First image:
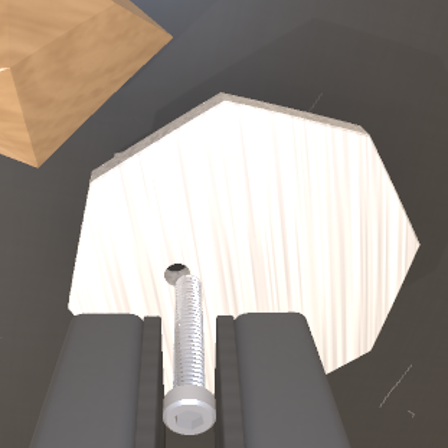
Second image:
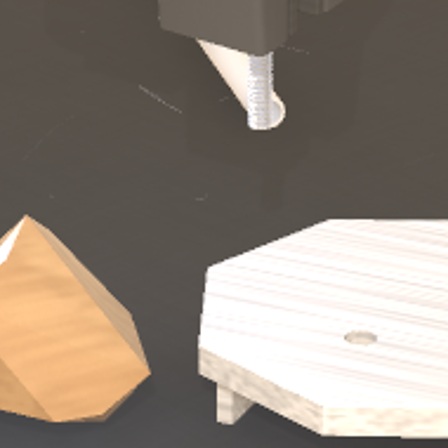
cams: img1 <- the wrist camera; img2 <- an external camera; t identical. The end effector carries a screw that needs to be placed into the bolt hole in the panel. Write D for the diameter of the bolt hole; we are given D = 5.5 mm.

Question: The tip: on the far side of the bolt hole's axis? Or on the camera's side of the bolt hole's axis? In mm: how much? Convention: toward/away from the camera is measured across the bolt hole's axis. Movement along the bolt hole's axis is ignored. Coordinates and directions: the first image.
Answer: camera's side, 19.7 mm
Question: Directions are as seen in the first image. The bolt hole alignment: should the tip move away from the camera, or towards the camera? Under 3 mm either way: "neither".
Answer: away
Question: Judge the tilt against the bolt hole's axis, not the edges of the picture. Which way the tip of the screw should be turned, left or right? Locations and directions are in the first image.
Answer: It should be turned to the left.
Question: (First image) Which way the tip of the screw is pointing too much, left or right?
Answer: It points too much to the right.
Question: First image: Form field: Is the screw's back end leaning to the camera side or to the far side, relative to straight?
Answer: The back end leans 3° to the far side.
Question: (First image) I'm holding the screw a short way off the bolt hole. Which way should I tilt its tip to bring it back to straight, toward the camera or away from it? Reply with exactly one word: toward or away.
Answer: away
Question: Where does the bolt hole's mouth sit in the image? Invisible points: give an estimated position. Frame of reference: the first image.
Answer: (177, 274)
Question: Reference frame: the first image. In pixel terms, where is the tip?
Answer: (188, 284)
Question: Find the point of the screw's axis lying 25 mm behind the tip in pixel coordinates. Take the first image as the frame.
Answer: (189, 410)
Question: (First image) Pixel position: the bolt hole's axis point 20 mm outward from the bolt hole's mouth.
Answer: (185, 333)
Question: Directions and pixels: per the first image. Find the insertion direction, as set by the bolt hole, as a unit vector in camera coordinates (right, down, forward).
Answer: [-0.09, -0.51, 0.85]
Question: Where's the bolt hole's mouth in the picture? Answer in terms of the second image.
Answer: (360, 337)
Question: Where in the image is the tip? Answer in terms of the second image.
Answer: (260, 125)
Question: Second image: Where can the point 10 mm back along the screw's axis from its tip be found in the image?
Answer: (260, 71)
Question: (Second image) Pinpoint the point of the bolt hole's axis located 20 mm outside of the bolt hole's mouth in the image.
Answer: (362, 229)
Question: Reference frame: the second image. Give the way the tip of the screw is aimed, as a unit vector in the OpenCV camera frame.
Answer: [0.02, 0.84, 0.55]
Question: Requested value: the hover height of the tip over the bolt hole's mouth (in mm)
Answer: 34.2 mm
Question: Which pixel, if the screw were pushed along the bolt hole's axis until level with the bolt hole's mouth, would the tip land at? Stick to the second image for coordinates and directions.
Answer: (259, 310)
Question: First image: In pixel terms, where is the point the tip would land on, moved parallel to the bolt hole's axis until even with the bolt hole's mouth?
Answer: (172, 188)
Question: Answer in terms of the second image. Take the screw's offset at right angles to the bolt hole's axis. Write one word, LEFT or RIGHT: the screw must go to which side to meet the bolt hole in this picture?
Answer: RIGHT
